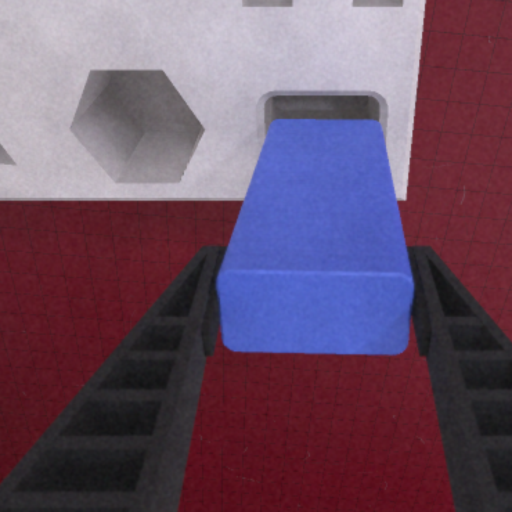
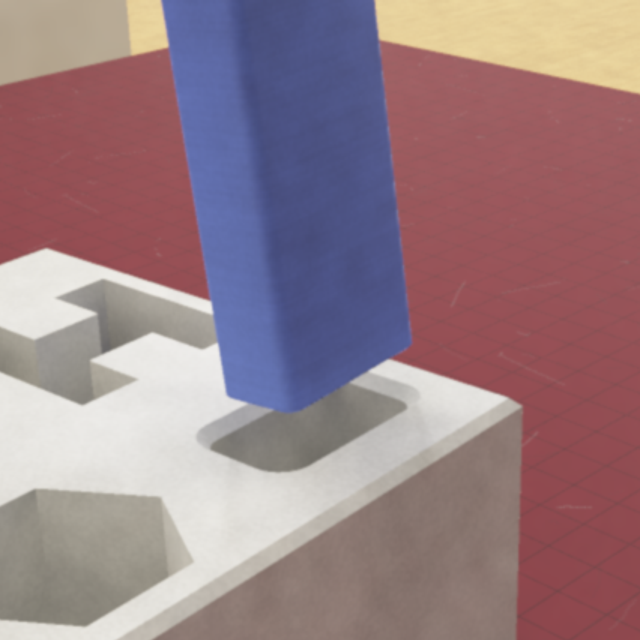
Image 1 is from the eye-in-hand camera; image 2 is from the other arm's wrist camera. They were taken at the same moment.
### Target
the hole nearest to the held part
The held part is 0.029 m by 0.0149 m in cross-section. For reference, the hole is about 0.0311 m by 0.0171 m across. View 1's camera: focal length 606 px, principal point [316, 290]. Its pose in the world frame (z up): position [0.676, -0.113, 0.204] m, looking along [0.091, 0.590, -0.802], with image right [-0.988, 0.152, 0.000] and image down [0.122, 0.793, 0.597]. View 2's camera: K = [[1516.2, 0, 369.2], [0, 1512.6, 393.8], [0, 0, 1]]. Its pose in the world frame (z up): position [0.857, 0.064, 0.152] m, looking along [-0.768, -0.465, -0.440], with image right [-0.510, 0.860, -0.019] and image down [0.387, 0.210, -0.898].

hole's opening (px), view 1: [321, 129]
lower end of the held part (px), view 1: [325, 147]
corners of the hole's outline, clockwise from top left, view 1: [262, 98], [381, 98], [377, 159], [265, 159]
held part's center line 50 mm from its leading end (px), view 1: [320, 231]
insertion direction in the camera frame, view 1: [0.00, -0.60, 0.80]
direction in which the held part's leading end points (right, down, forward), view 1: [0.03, -0.52, 0.85]
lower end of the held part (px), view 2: [321, 369]
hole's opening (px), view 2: [310, 415]
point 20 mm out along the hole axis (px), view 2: [305, 294]
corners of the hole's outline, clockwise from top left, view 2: [199, 437], [334, 366], [416, 394], [283, 470]
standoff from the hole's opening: 7.9 mm
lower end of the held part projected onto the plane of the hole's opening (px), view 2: [323, 416]
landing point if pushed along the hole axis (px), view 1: [325, 135]

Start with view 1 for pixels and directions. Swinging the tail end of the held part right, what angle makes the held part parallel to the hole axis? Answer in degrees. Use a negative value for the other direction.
1.8

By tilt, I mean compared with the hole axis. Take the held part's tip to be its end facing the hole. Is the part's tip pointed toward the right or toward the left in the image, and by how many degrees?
Toward the right, 1.8°

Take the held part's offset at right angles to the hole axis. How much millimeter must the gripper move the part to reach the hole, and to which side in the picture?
0.8 mm to the left

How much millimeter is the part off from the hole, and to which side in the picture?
0.8 mm to the right

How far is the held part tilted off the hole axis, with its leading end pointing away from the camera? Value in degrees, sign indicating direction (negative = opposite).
5.3

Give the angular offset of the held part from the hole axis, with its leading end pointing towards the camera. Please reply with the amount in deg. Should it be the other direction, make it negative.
-5.3

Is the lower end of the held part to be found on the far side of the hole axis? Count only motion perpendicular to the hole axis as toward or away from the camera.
yes

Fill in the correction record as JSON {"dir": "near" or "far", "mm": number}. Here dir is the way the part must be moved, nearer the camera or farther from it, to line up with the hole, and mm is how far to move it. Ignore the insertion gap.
{"dir": "near", "mm": 1.7}

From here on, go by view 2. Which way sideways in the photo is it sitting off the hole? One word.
right

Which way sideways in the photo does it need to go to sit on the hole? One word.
left

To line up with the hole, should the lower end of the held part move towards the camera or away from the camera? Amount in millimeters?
away, 0.5 mm
